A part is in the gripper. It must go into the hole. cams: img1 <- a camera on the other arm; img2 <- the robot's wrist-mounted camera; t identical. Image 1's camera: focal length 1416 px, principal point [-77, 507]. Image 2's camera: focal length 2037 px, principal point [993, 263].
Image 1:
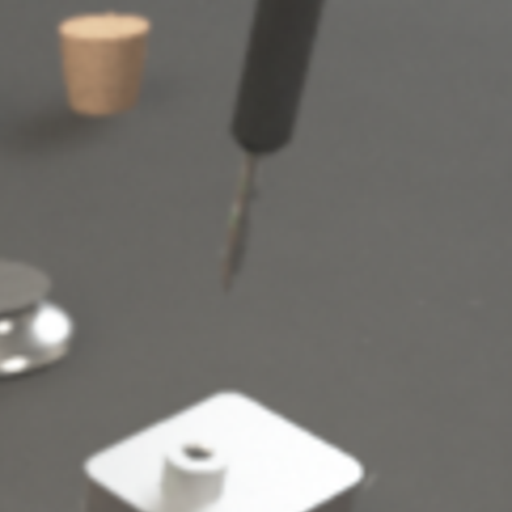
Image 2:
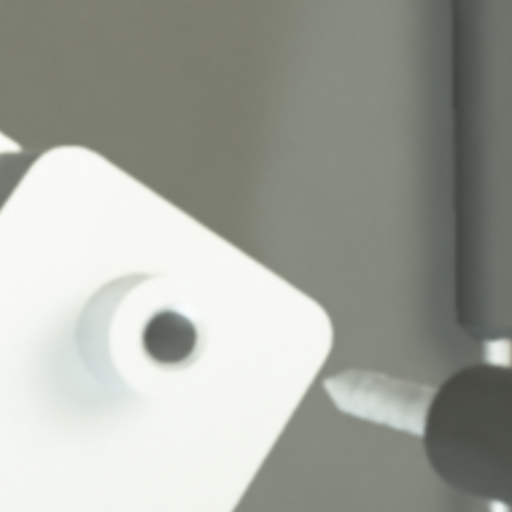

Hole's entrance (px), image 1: [197, 451]
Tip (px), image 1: [225, 292]
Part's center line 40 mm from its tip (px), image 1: [281, 40]
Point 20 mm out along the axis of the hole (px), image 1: [213, 350]
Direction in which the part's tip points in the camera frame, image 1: [-0.07, 0.81, 0.59]
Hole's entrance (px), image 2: [173, 337]
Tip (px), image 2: [326, 382]
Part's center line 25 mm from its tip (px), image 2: [477, 426]
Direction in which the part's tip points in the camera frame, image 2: [-0.66, -0.08, 0.74]
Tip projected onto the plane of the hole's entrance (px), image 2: [170, 360]
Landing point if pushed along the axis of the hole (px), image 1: [201, 444]
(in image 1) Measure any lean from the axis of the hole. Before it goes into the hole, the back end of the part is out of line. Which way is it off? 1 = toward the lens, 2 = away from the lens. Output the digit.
2
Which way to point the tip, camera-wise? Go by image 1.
Away from the camera.
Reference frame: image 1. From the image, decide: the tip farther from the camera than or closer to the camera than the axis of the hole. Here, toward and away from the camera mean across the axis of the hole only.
Farther
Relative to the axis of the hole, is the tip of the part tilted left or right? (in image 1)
Left
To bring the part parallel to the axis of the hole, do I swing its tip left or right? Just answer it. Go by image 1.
Right
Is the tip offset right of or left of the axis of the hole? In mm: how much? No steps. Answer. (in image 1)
Right, 0.4 mm
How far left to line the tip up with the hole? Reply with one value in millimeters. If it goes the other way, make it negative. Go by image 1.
0.4
